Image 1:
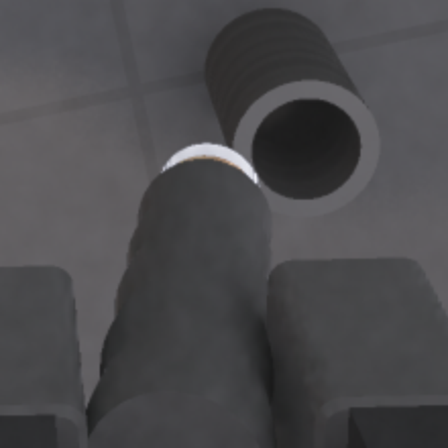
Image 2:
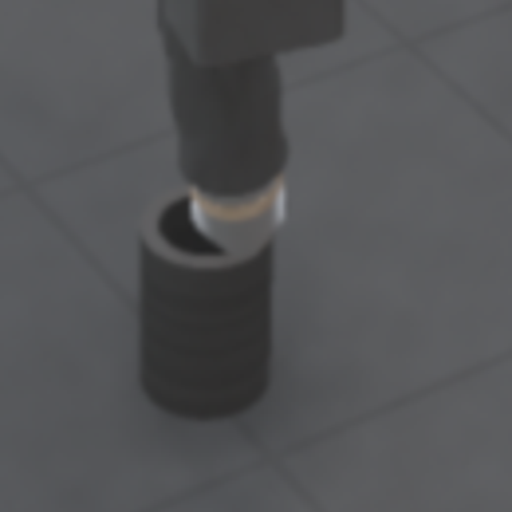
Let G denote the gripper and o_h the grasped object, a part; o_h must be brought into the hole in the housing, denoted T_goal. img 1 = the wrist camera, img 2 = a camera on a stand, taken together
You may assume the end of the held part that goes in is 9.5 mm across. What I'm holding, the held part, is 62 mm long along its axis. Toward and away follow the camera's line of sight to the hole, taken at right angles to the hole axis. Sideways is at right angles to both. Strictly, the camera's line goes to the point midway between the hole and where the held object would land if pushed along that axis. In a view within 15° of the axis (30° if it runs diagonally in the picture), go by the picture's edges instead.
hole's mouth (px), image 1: (306, 149)
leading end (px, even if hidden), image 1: (210, 179)
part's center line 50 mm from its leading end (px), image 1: (184, 395)
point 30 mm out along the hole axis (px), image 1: (377, 304)
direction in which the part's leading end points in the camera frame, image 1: [0.15, -0.09, 0.98]
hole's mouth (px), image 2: (207, 224)
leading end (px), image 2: (243, 238)
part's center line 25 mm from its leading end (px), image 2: (224, 83)
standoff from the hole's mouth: 6 mm
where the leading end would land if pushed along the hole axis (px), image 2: (242, 281)
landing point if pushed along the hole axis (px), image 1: (202, 154)

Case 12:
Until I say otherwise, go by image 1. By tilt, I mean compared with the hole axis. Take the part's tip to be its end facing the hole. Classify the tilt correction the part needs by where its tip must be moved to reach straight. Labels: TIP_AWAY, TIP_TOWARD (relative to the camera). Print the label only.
TIP_TOWARD

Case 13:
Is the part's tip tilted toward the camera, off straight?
No.

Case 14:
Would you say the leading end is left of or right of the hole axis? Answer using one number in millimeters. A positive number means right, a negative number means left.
-10

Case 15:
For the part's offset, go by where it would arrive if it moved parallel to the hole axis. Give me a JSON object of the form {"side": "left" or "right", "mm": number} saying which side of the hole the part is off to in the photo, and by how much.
{"side": "left", "mm": 10}
